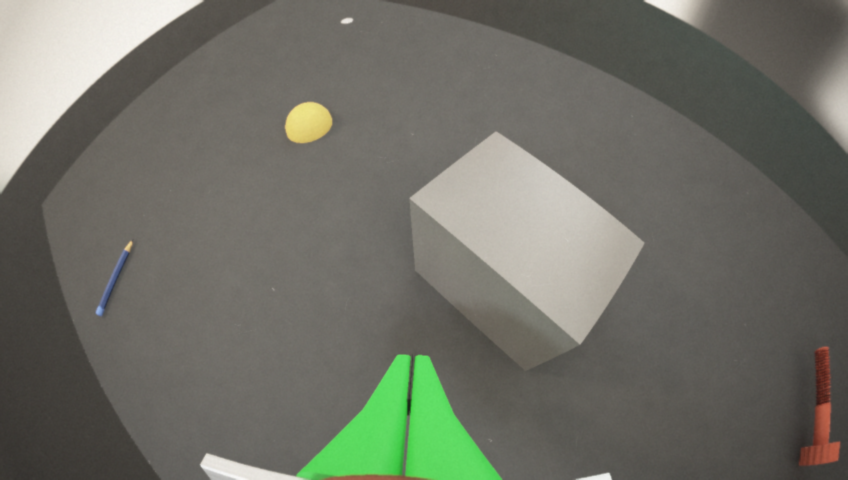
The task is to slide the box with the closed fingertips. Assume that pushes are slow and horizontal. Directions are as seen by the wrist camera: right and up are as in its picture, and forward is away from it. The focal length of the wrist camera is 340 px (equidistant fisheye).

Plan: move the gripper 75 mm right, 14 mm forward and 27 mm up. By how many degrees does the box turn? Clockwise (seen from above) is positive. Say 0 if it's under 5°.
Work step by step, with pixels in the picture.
The push goes from [413, 362] to [561, 297].
In the picture, it goes mostly right.
The center of mass is at [515, 259]. Projected to the push's height, it's at [525, 241].
The push's line passes below the center of mass.
Pushing right, below the center of mass, turns it counterclockwise.
Answer: -23

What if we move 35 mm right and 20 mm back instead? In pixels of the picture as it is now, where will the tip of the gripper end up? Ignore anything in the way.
[498, 377]

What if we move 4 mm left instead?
[404, 362]
